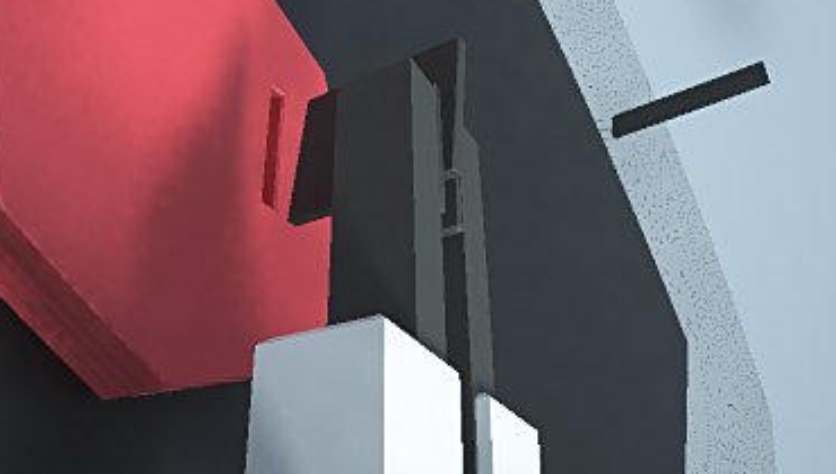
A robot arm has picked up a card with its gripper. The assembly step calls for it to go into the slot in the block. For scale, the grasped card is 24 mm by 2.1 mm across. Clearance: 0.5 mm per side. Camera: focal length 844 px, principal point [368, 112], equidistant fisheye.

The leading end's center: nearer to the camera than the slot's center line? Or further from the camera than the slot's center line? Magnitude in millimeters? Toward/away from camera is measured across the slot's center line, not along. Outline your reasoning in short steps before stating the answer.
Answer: Leading end at [301, 161], slot at [273, 145]
Gap along the axis ≈ 9.5 mm
Pushed straight in, it lands at [258, 177]
Its miss has a component of 26.6 px nearer to the camera
Scale that way ≈ 3.16 px/mm
Offset = 26.6 / 3.16 = 8.4 mm
Final answer: 8.4 mm nearer
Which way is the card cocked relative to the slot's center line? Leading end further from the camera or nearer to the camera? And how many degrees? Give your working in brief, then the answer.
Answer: Leading end at [301, 161]
30 mm back along its center line: [449, 106]
If it were straight, that would be at [458, 101]
The difference has a component of 9.2 px nearer to the camera
At about 2.39 px/mm, that's 9.2 / 2.39 = 3.8 mm
Its tail end leans asin(3.8 / 30) = 7° that way, so its leading end points further from the camera
Final answer: 7 degrees further
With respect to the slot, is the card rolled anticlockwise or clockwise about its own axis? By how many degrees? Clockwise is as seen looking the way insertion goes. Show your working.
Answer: Across its leading end, its midline runs from [290, 224] to [311, 103]
Matched to the slot, that would run from [292, 225] to [309, 102]
So it's rolled about 3° clockwise
Final answer: 3 degrees clockwise
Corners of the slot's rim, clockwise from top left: [273, 86], [283, 95], [275, 208], [263, 200]
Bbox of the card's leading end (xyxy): [286, 100, 315, 226]
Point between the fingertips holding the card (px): [410, 107]
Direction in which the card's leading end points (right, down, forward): [-0.77, 0.30, 0.56]
